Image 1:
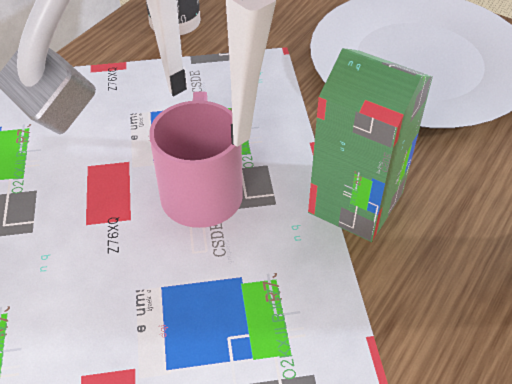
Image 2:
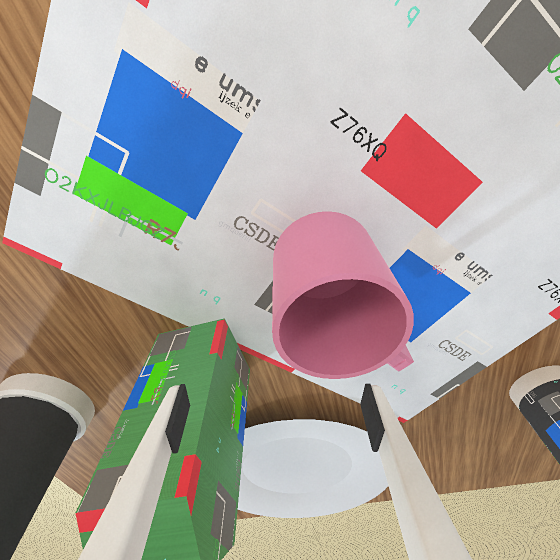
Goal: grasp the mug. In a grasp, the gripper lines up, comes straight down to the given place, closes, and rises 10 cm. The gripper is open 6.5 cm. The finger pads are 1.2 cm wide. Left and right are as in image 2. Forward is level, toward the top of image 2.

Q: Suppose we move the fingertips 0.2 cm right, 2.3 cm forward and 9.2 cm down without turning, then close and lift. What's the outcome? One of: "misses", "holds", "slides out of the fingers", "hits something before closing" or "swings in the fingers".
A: hits something before closing

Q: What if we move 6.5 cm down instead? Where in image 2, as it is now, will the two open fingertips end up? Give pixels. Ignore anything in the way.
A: [216, 293] and [334, 293]

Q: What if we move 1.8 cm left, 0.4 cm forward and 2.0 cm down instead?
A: [155, 348] and [310, 347]

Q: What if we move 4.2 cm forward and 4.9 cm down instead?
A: [199, 234] and [349, 234]

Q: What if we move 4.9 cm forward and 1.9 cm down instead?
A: [177, 253] and [370, 253]

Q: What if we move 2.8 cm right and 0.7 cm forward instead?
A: [264, 382] and [442, 381]

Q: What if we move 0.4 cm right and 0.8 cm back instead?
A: [201, 407] and [369, 406]

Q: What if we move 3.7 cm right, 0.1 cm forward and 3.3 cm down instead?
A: [285, 330] and [425, 330]

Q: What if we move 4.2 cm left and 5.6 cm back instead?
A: [118, 471] and [256, 469]
